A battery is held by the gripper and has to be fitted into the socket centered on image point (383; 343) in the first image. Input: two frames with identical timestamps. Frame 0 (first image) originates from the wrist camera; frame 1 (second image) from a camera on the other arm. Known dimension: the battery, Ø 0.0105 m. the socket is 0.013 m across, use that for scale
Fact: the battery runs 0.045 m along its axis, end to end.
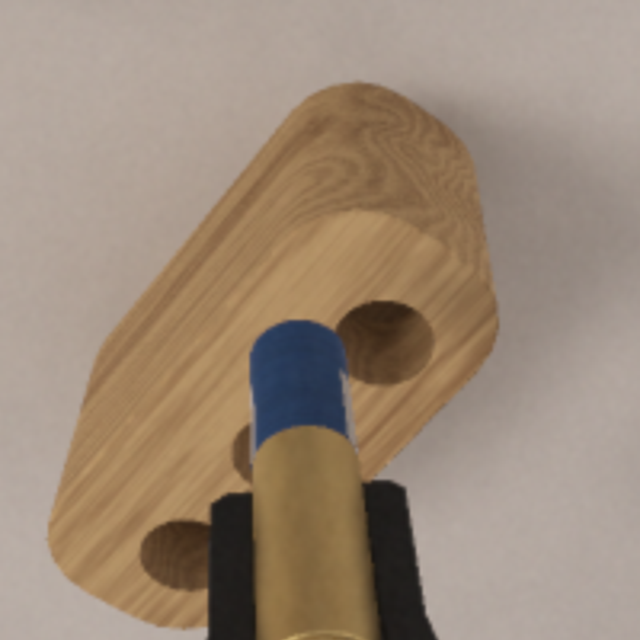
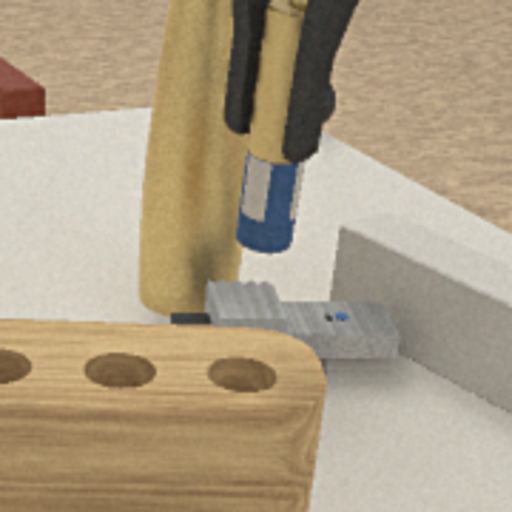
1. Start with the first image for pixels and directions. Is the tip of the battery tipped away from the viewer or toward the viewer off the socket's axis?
Toward
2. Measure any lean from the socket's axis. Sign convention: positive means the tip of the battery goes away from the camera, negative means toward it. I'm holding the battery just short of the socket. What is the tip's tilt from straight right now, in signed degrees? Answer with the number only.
-2
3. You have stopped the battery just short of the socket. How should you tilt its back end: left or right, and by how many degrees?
Left, 5°
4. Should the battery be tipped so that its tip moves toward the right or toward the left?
Its tip should move toward the right.
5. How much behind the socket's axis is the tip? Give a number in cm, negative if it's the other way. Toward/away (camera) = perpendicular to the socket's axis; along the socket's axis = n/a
-1.17
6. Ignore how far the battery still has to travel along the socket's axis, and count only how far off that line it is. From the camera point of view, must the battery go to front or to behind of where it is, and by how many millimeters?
To behind, 11.7 mm
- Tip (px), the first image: [297, 356]
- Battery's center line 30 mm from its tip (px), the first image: [312, 556]
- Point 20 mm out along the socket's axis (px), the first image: [386, 444]
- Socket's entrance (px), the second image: [241, 374]
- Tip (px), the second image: [263, 241]
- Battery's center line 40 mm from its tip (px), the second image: [295, 30]
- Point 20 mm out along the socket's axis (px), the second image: [252, 274]
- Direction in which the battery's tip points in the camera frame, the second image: [-0.13, 0.84, 0.53]
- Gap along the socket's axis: 1.99 cm
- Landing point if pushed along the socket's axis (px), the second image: [253, 336]
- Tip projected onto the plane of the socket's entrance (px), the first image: [303, 262]
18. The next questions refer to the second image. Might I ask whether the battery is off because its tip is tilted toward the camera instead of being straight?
No
